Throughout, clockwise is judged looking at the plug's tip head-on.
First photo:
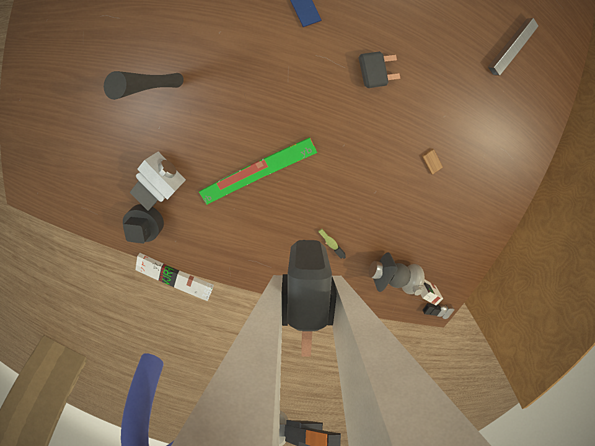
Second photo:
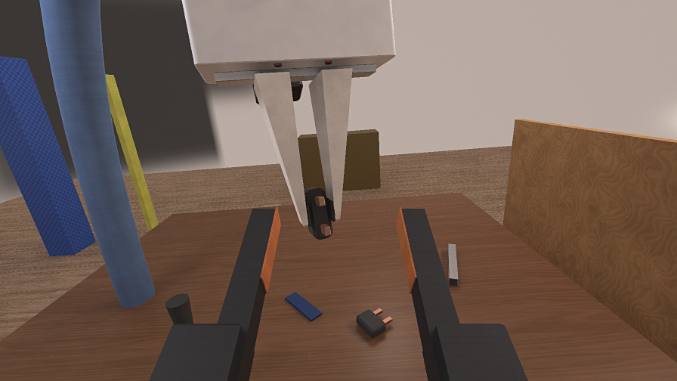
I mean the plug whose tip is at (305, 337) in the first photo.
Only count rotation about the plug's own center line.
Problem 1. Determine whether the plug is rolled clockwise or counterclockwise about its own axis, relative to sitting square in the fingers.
Counterclockwise
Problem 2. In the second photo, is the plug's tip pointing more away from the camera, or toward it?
Toward
